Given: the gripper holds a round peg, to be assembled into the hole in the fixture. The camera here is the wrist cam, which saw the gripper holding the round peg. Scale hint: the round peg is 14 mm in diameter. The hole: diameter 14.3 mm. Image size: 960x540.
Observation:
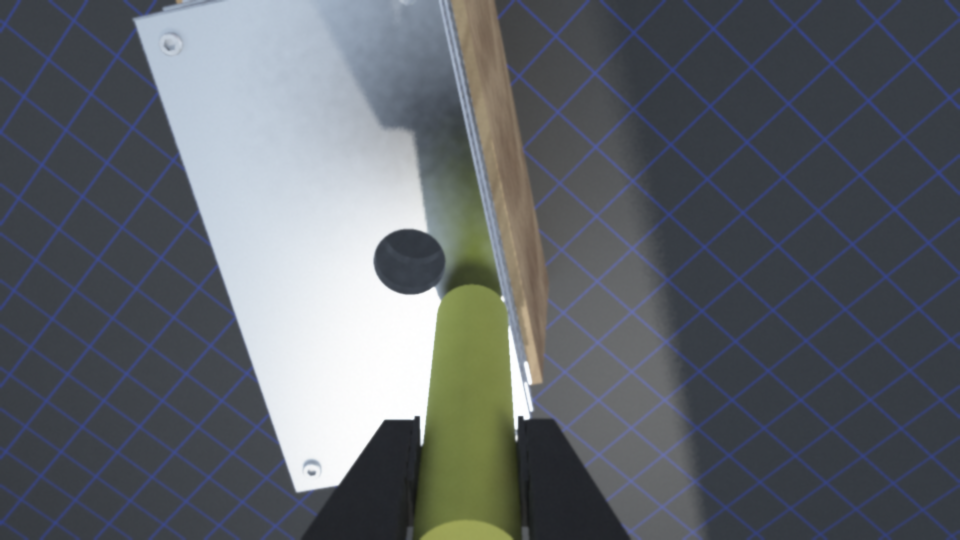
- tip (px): (472, 317)
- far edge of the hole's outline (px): (406, 295)
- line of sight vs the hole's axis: 23°
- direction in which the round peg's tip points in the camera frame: [0.00, -0.39, 0.92]
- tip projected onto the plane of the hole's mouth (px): (472, 304)
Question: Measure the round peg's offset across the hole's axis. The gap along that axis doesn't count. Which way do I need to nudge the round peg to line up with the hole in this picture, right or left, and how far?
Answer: Left, 13 mm
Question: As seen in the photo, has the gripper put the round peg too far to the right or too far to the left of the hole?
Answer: It has put it too far to the right.
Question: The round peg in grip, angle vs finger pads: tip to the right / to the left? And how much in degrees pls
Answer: 0°
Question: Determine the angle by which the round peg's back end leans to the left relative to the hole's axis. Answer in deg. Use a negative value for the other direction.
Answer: 0
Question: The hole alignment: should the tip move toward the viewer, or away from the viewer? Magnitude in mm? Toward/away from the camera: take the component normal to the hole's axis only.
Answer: toward, 8 mm
